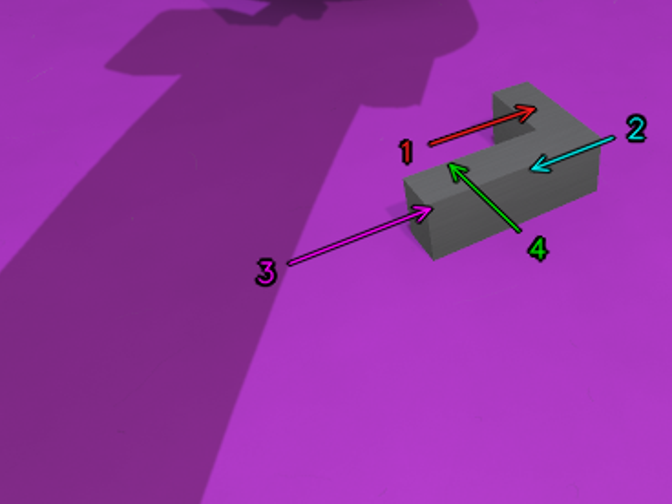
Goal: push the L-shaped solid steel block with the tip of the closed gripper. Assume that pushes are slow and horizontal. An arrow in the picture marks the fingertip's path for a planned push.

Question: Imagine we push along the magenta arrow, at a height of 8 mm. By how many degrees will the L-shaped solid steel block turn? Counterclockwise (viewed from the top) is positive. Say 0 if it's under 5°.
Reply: 0

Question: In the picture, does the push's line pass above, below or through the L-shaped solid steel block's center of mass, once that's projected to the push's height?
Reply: Through it

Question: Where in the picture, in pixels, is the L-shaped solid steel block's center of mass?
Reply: (515, 166)

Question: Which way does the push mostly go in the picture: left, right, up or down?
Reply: right
